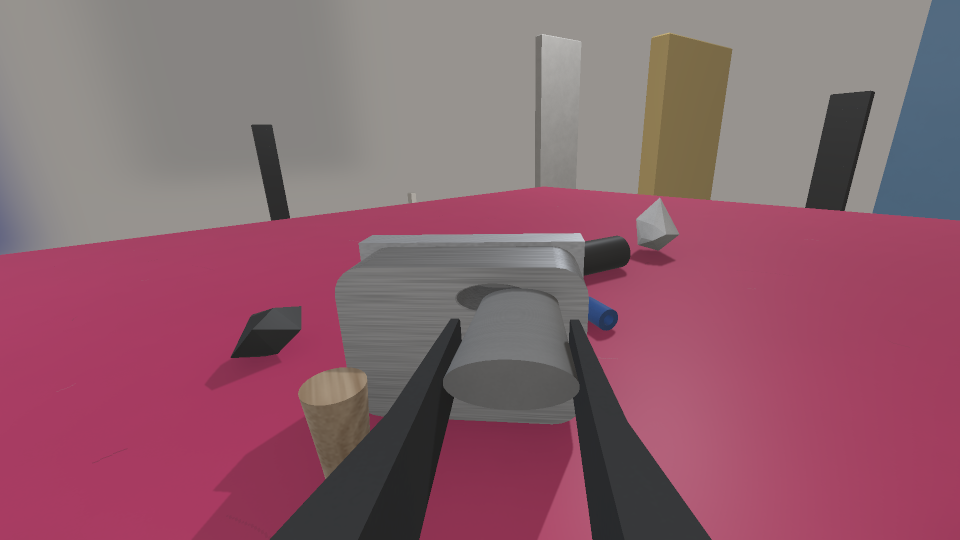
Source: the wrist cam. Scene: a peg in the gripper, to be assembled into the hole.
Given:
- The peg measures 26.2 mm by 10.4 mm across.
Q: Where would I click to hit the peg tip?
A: (519, 303)
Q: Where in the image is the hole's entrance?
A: (493, 299)
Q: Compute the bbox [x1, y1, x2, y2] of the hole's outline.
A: [457, 284, 530, 313]
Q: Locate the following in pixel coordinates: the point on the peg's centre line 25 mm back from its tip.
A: (516, 326)
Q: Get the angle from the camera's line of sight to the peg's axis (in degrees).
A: 15°
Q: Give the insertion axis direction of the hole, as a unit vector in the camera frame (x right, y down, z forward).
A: [0.11, -0.32, 0.94]
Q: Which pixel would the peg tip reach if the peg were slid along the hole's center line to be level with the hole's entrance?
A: (519, 300)
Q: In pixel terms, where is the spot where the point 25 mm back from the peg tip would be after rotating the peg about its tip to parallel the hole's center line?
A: (516, 337)
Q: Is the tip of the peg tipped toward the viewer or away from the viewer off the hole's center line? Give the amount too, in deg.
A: away, 7°
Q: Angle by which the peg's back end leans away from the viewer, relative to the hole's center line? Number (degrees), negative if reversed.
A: -7
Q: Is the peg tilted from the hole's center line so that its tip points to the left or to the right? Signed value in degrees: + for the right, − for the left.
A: 1
